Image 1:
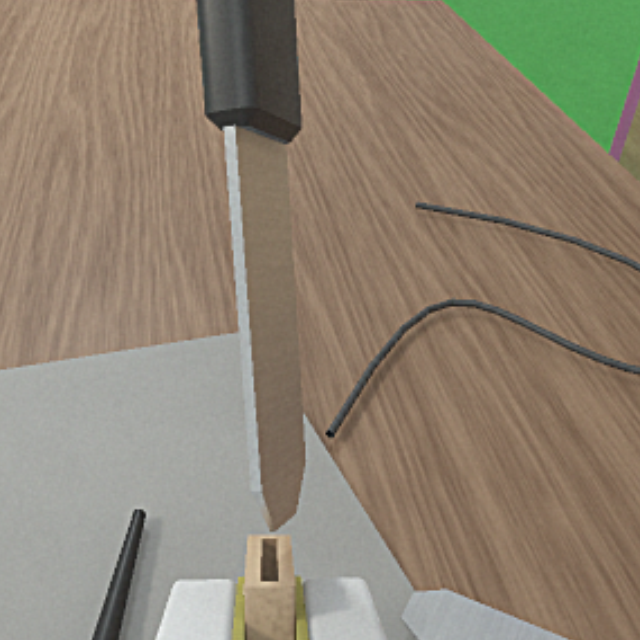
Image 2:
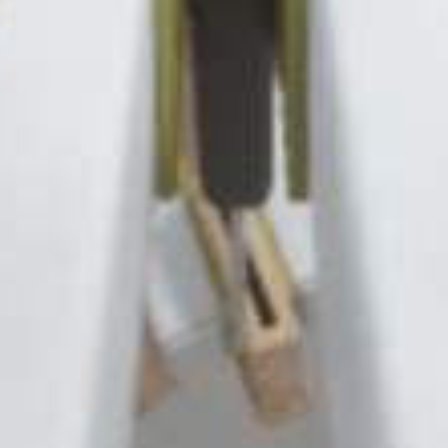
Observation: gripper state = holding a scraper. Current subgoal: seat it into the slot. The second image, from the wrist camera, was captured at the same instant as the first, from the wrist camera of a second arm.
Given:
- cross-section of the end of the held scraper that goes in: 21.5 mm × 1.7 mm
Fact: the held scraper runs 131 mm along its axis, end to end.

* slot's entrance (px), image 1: (269, 558)
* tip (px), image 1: (283, 522)
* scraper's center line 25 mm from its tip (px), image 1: (273, 370)
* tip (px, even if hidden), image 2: (240, 288)
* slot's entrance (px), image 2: (242, 253)
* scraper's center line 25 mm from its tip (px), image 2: (238, 226)
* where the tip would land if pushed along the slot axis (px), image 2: (242, 297)
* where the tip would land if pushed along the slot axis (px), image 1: (283, 547)
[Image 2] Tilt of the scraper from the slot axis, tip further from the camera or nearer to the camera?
nearer
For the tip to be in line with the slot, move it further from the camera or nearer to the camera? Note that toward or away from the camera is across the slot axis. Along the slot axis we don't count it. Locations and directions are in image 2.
further
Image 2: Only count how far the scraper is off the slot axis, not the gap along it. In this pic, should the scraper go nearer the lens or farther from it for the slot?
Farther
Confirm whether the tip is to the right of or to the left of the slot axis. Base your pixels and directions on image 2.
left
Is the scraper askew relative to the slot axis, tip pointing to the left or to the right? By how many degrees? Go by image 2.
3 degrees left
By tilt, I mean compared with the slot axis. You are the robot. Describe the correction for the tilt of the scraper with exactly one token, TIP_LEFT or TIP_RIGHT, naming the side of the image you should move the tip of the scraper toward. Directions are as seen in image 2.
TIP_RIGHT
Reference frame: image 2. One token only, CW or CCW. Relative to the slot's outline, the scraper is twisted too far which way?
CW
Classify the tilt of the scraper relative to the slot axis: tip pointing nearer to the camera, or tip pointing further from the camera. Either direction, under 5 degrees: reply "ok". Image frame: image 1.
ok
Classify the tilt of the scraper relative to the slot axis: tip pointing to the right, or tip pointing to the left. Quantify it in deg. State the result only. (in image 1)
3 degrees right
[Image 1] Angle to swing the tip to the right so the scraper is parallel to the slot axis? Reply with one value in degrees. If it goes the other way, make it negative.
-3
